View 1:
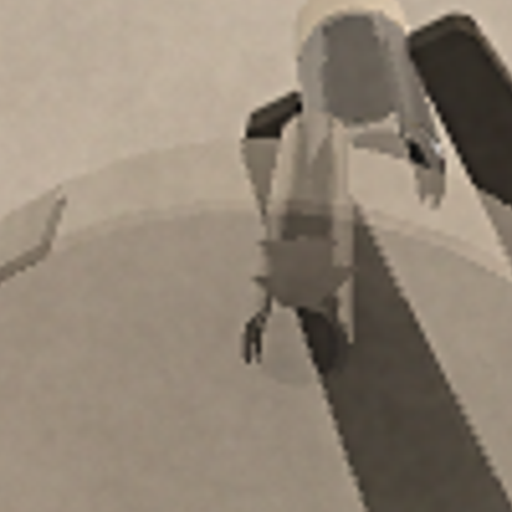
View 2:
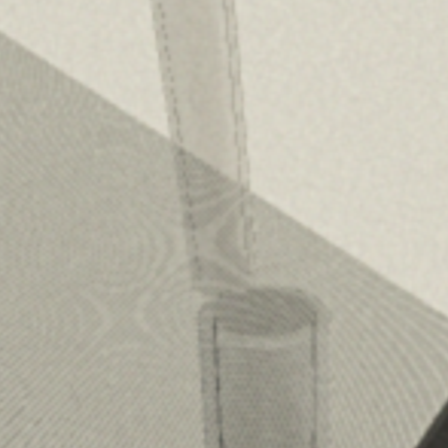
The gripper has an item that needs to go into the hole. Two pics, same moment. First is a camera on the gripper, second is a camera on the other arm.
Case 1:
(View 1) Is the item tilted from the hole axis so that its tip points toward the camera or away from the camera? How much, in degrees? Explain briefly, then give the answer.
Tip at (315, 144)
50 mm back along its center line: (294, 363)
If it were straight, that would be at (345, 368)
The difference has a component of 12.1 px toward the camera
At about 12.39 px/mm, that's 12.1 / 12.39 = 1.0 mm
Its tail end leans asin(1.0 / 50) = 1° that way, so its tip points away from the camera
So: 1° away
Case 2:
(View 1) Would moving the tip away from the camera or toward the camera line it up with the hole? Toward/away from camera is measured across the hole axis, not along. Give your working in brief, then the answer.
View 1: tip at (315, 144), hole at (379, 179)
View 2: tip at (225, 281), hole at (264, 312)
Let g be the gap along the axis, d the offset away from view 1's camera, and s the offset to the right in view 1
s ≈ -5.3 mm
In view 1 it looks -4.3 mm out along the axis: 0.35 g + 0.94 d + 0.03 s = -4.3
In view 2 it looks 3.1 mm out along the axis: 0.89 g - 0.44 d - 0.14 s = 3.1
Solving: g = 0.4 mm, d = -4.6 mm
So: away
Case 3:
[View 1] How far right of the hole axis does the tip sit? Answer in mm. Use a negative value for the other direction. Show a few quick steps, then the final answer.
Tip at (315, 144), hole at (379, 179)
Gap along the axis ≈ 0.4 mm
Pushed straight in, it lands at (315, 143)
Its miss has a component of 57.1 px left
Scale that way ≈ 10.81 px/mm
Offset = 57.1 / 10.81 = 5.3 mm
So: -5.3
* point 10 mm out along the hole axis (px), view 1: (386, 218)
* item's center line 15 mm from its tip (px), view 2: (207, 130)
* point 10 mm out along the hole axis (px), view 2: (260, 213)
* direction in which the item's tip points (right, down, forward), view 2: [0.05, 0.83, 0.56]
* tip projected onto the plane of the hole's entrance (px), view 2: (225, 285)
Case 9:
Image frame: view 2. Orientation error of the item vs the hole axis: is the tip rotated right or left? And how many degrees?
4° right
